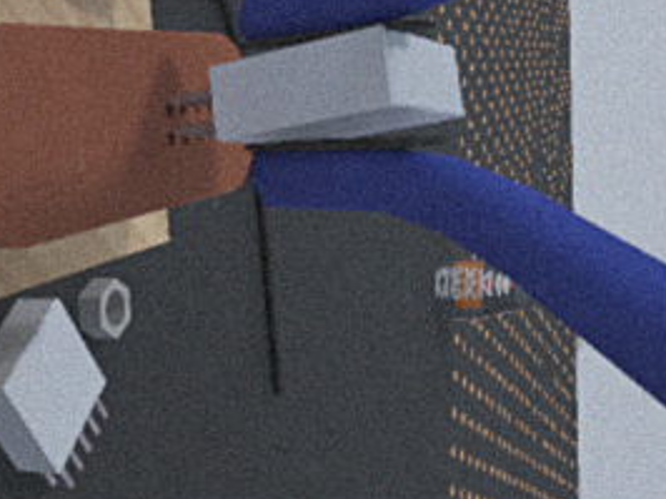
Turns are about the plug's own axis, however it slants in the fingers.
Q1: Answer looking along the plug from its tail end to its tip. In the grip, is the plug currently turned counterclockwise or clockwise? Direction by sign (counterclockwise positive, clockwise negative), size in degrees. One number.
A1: -7
